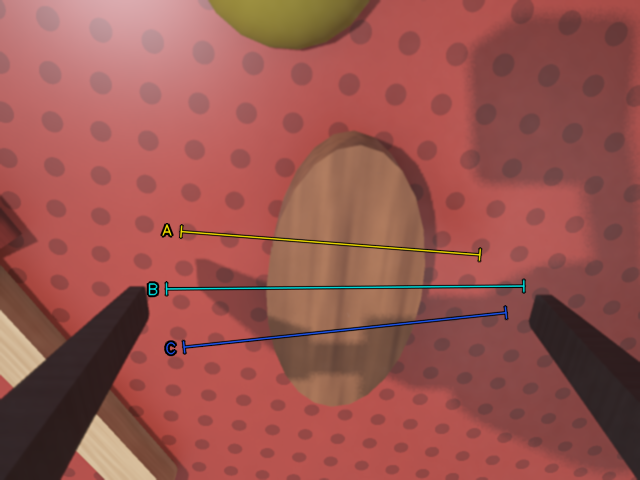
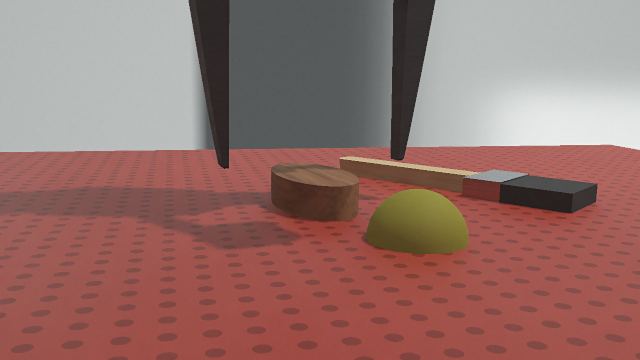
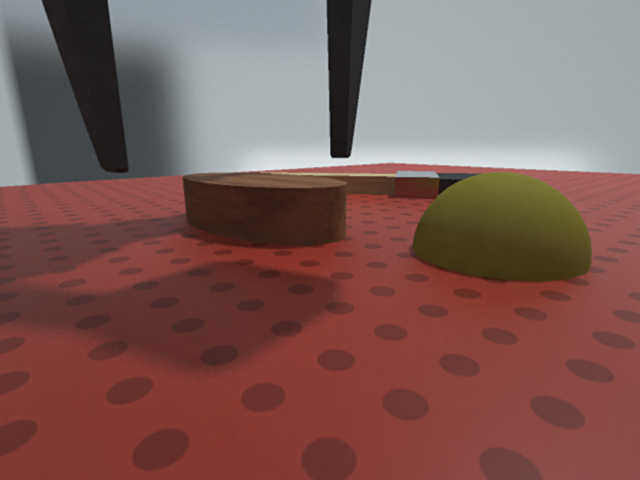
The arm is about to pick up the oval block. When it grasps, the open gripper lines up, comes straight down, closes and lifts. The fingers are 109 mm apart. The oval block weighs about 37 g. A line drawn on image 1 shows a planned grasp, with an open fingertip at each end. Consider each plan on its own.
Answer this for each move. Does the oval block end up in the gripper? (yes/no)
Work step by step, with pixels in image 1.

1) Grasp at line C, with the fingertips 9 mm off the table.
Open fingertips: (184, 347) and (505, 312)
Way in: clear.
The fingers overlap it by 10 mm from their tips.
Width at the pads: 43 mm
Once gripped, the pads press on it about 10° from head-on.
Weight: about 37 g
Center of mass: (342, 278), 20 mm horizontally from the middle of where it's gripped
The pads can hold that.
Answer: yes

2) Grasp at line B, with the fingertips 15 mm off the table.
Open fingertips: (166, 288) and (523, 286)
Way in: clear.
The fingers overlap it by 4 mm from their tips.
Width at the pads: 45 mm
Once gripped, the pads press on it head-on.
Weight: about 37 g
Center of mass: (342, 278), 1 mm horizontally from the middle of where it's gripped
The pads can hold that.
Answer: yes
